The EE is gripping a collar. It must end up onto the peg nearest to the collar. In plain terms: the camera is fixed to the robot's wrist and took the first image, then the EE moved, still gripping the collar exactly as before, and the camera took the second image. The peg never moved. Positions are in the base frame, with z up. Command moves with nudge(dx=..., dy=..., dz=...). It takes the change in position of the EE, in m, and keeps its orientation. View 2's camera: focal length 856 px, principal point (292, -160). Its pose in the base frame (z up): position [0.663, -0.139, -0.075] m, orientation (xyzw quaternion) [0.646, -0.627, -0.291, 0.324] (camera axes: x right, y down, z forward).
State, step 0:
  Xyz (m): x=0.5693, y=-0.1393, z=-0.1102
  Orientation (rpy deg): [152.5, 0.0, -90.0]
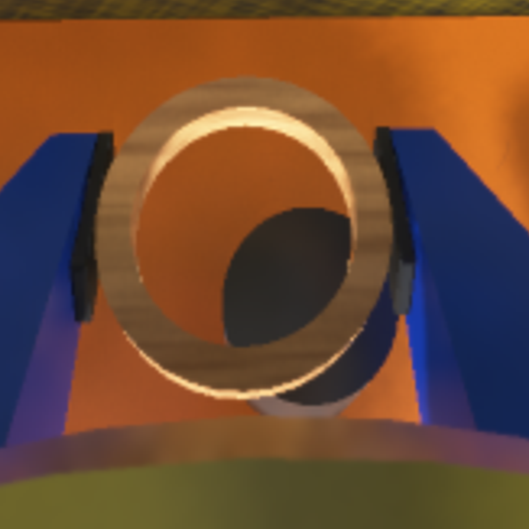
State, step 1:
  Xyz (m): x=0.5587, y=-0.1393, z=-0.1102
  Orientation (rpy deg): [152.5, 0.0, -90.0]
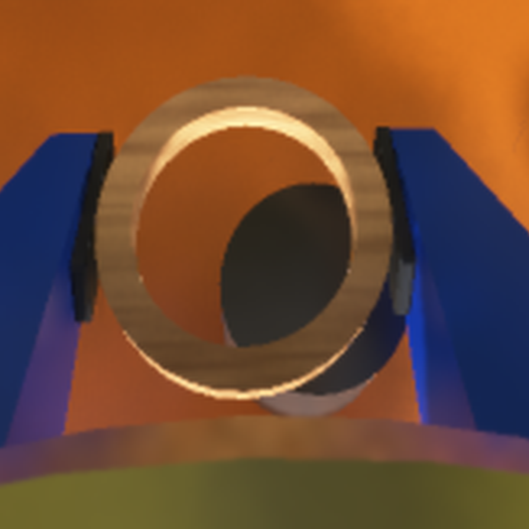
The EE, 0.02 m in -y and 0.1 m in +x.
nudge(dx=0.1000, dy=-0.0200, dz=0.0000)
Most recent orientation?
[152.5, 0.0, -90.0]
